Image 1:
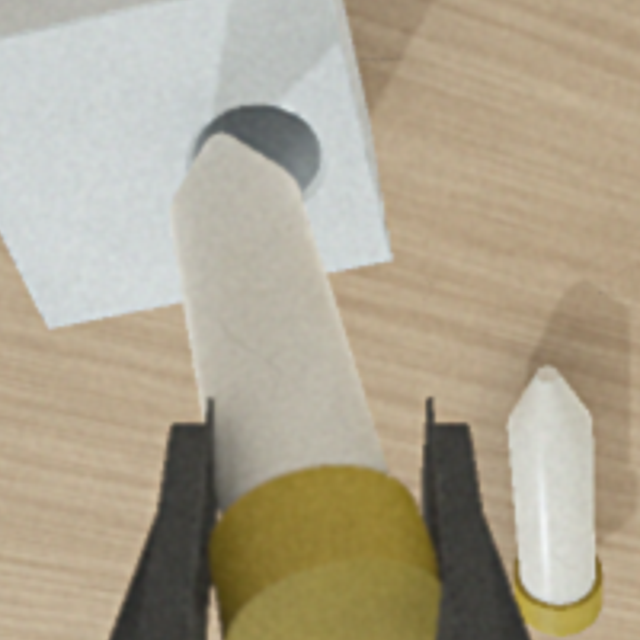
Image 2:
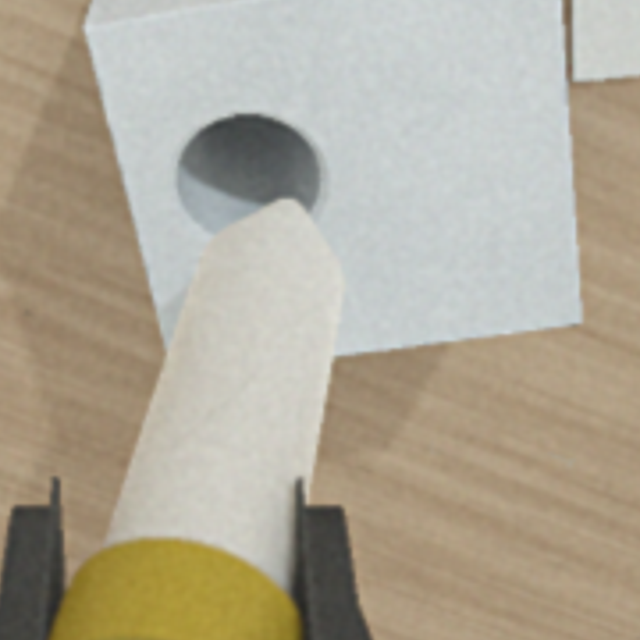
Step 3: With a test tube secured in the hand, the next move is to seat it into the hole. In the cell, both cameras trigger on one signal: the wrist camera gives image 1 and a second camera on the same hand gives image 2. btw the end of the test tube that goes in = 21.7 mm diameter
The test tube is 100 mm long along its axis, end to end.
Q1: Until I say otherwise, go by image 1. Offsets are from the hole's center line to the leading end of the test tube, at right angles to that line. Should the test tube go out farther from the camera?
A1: Yes
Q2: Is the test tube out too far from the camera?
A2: No
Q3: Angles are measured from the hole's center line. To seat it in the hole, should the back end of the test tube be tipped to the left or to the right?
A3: left
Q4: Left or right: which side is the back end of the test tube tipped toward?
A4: Right
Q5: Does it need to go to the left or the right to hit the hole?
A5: right
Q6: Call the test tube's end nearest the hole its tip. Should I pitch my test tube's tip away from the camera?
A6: No.
